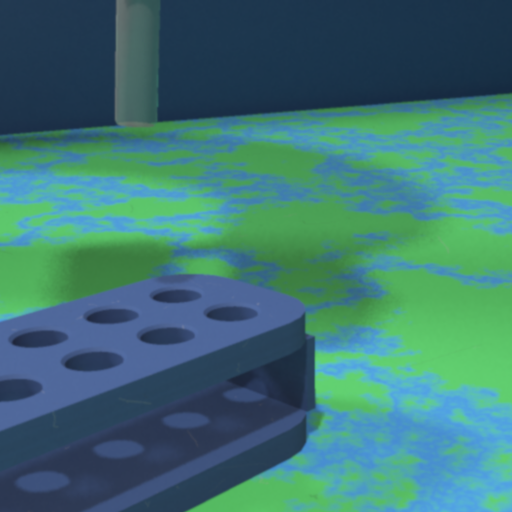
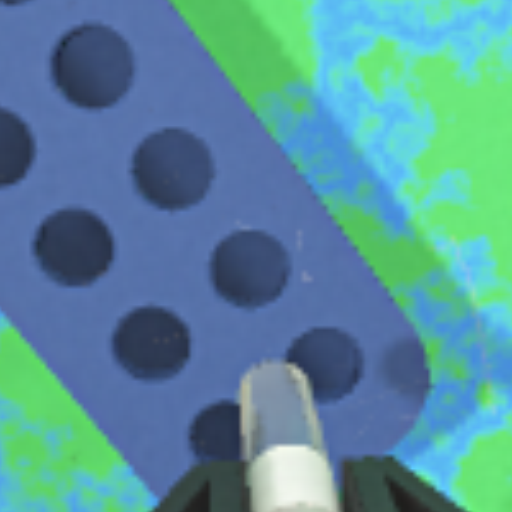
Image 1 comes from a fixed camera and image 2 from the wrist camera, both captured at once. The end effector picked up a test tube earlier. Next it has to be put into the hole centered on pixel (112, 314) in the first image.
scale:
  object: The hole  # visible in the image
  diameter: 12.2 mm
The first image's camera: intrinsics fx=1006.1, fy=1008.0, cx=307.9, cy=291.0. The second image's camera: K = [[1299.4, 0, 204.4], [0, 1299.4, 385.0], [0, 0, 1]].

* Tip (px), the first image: (136, 124)
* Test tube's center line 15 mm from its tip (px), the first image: (137, 56)
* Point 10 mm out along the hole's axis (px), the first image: (109, 273)
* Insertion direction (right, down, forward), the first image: [0.01, 0.95, 0.31]
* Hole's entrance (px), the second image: (250, 272)
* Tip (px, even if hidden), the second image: (274, 392)
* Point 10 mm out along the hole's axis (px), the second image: (251, 283)
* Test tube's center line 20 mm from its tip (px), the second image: (284, 451)
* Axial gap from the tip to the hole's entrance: 43.9 mm
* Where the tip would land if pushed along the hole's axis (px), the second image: (262, 321)
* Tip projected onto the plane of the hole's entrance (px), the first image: (146, 309)
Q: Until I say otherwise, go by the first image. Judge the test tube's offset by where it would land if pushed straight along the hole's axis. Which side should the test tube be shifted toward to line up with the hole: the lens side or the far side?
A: the lens side
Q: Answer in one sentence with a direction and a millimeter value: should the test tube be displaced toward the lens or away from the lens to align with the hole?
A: It should be displaced 1.9 mm toward the lens.
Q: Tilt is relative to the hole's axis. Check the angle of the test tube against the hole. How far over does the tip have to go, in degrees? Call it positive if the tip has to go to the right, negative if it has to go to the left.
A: +4°
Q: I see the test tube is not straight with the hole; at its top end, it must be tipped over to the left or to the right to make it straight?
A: It must be tipped to the left.
